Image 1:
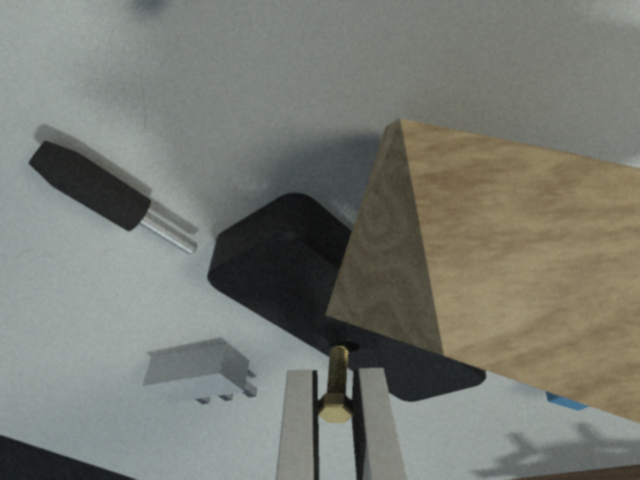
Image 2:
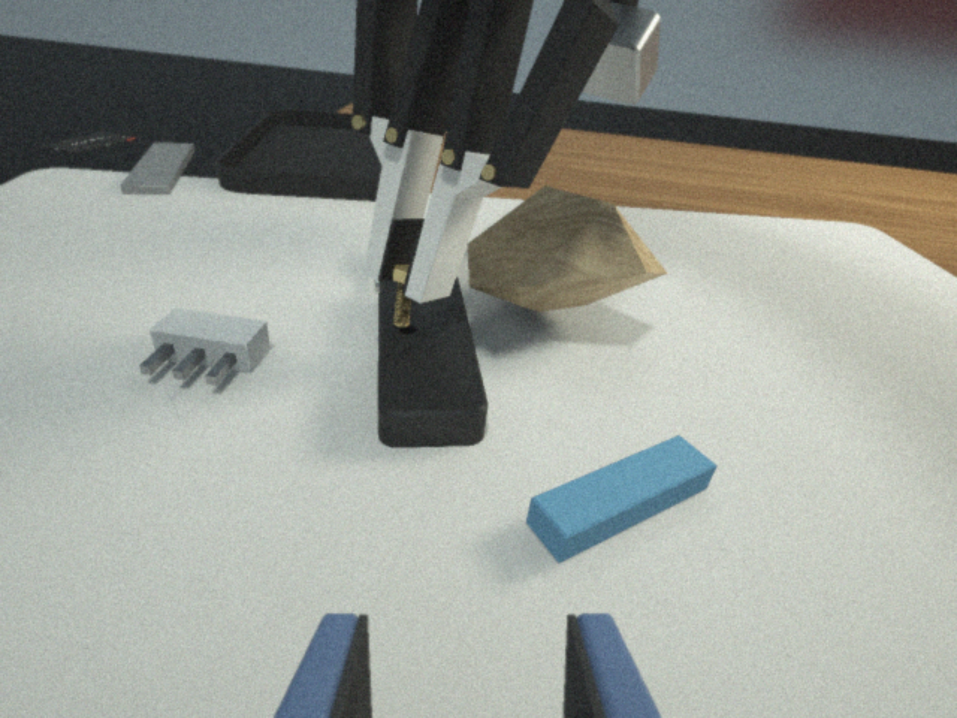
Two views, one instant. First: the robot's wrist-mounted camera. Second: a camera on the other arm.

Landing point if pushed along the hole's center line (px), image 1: (339, 346)
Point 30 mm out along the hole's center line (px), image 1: (345, 443)
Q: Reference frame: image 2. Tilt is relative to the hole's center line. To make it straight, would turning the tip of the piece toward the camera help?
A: No
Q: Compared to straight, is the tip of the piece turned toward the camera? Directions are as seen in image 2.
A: Yes
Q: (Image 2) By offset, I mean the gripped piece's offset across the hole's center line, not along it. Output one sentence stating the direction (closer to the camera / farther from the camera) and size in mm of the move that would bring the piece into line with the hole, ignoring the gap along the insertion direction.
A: Move it 1.4 mm closer to the camera.
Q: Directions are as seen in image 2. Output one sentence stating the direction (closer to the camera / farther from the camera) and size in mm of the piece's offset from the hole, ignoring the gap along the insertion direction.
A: The piece is 1.4 mm farther from the camera.
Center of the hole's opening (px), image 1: (348, 346)
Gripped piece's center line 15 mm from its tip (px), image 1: (336, 392)
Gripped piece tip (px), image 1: (339, 351)
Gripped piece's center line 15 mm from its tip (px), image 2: (405, 287)
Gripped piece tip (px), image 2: (401, 324)
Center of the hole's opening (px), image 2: (407, 329)
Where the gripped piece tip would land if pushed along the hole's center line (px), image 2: (400, 327)
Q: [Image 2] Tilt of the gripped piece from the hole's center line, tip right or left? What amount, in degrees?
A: 5° left
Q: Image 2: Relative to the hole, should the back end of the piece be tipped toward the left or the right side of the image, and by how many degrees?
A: Toward the left side, 5 degrees
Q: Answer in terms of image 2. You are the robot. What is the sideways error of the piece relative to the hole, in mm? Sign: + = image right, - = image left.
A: -2.5 mm
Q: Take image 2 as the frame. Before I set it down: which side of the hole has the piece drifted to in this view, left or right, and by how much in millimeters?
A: Left, 2.5 millimeters
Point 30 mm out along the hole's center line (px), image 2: (409, 257)
